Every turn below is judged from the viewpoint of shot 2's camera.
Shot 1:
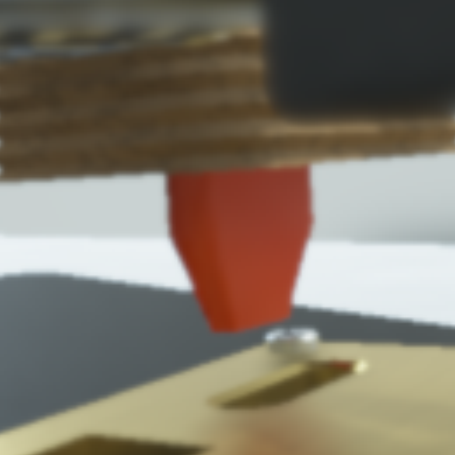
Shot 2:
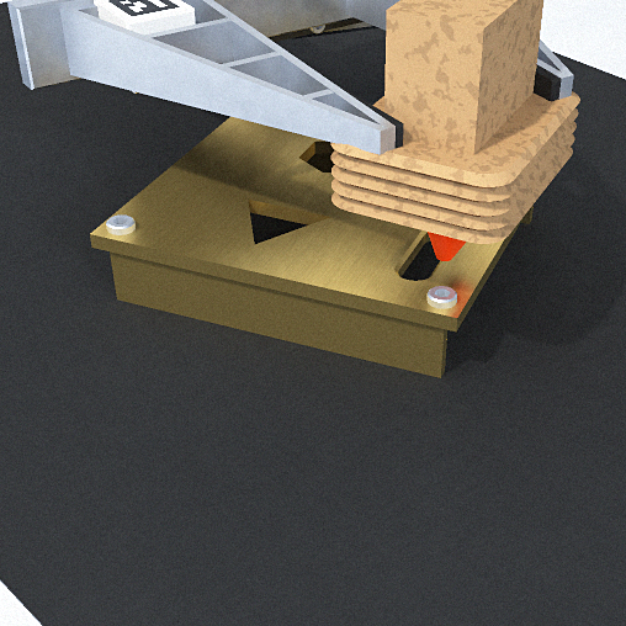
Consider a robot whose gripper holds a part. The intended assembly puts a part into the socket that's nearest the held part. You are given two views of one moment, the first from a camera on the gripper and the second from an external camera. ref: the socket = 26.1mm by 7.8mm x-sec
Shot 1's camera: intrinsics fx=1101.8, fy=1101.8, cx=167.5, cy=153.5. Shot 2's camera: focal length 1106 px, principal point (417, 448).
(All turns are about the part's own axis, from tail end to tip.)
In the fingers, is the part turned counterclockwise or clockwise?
counterclockwise
